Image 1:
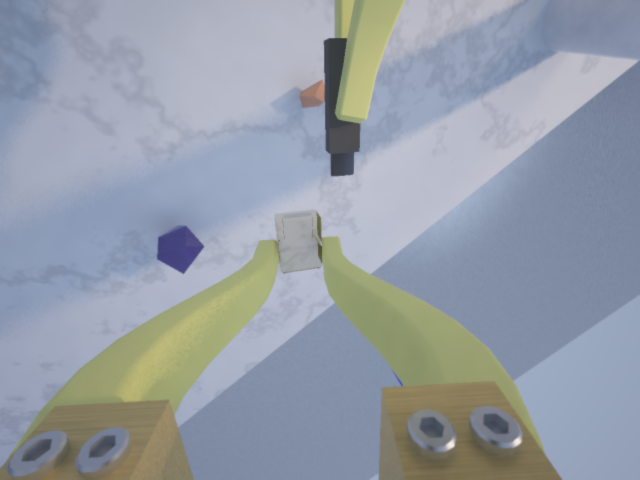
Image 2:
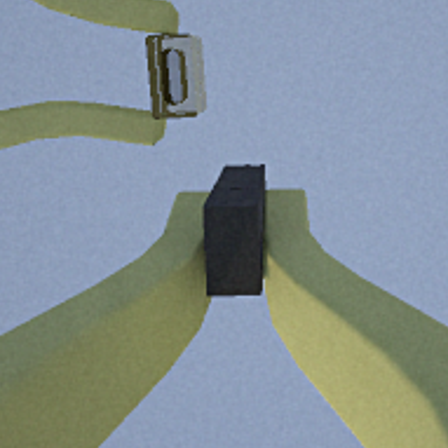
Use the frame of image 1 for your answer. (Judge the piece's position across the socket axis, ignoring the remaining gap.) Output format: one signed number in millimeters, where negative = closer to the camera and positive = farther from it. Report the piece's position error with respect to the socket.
20.1
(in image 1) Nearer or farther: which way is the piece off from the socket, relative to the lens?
Farther
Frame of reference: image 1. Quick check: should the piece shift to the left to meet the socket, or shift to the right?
It should shift to the left.
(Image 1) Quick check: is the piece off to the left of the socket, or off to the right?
It's off to the right.
